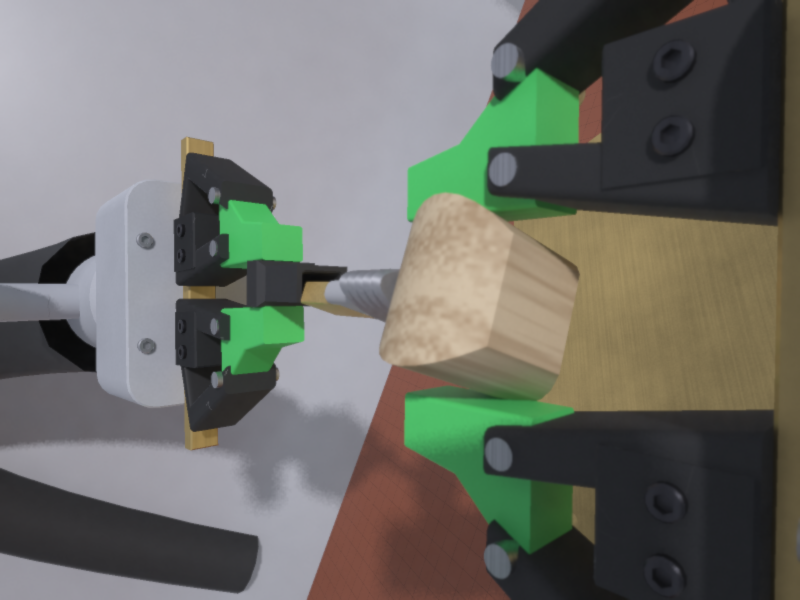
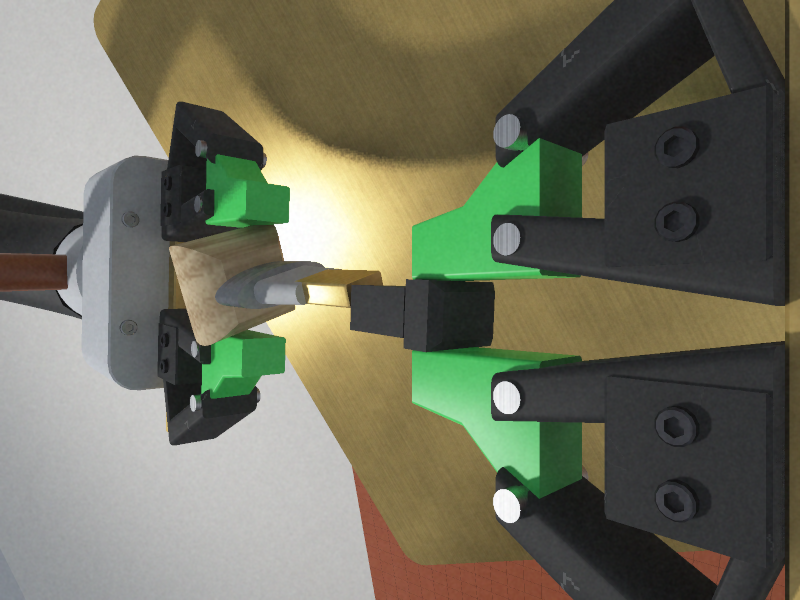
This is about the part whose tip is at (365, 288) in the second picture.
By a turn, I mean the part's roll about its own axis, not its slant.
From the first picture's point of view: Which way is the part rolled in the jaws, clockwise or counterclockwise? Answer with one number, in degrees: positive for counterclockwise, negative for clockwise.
-18
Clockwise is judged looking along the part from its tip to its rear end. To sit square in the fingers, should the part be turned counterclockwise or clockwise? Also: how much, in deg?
18° clockwise
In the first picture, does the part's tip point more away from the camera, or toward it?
Away
